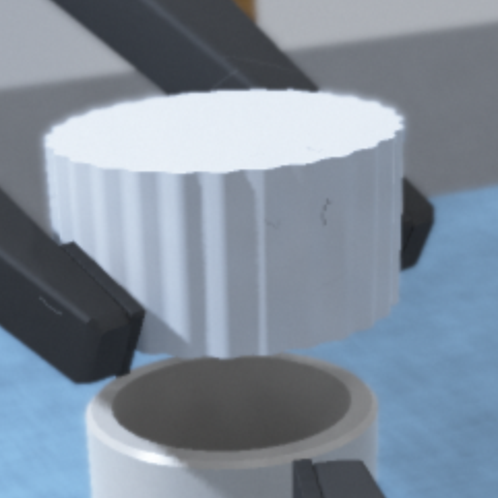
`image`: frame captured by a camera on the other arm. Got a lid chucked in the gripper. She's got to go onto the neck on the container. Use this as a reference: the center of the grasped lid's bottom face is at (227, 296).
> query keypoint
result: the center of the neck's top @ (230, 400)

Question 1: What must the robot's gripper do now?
It's lined up and straight, so push it straight on.

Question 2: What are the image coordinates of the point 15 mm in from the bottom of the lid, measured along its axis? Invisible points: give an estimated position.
(223, 186)

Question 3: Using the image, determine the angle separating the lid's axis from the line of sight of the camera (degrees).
71°

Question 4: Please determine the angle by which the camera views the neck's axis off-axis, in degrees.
67°

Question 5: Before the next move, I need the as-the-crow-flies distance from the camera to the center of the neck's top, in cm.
20.2 cm

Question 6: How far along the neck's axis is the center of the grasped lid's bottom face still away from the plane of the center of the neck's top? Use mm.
15.3 mm

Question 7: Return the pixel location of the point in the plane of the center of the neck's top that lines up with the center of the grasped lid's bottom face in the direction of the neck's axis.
(230, 400)
